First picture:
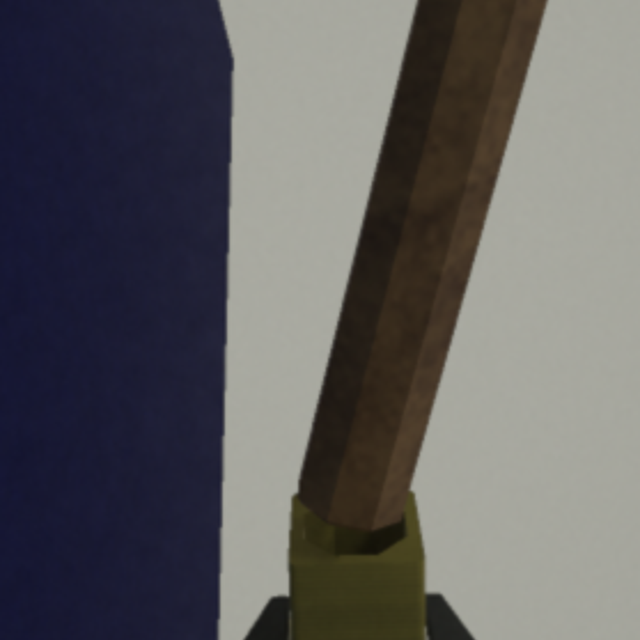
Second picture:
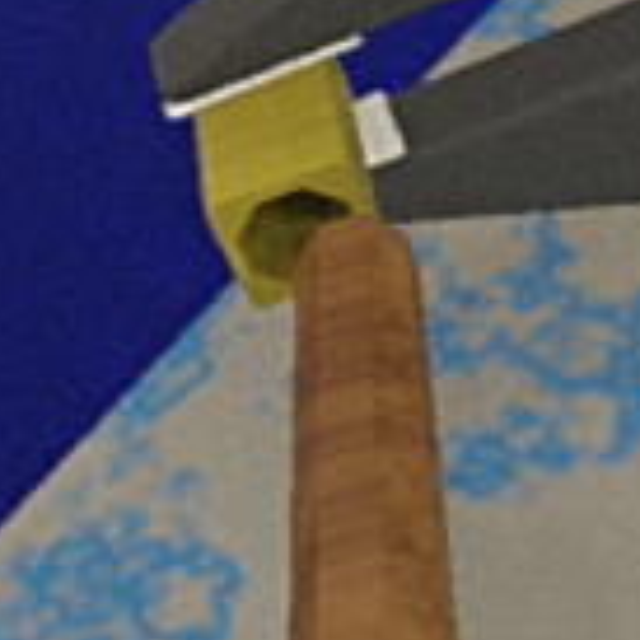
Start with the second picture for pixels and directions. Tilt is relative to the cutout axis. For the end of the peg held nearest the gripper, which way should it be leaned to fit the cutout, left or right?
right
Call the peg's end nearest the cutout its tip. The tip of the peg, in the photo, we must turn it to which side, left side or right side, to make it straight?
left
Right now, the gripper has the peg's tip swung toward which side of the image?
Right
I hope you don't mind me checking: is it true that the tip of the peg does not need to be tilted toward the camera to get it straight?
No
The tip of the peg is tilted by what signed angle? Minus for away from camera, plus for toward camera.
-14.2°
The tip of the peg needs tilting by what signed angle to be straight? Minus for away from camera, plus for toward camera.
+14.2°
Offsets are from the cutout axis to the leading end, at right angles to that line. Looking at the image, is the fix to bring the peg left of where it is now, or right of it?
The fix is to bring it left.
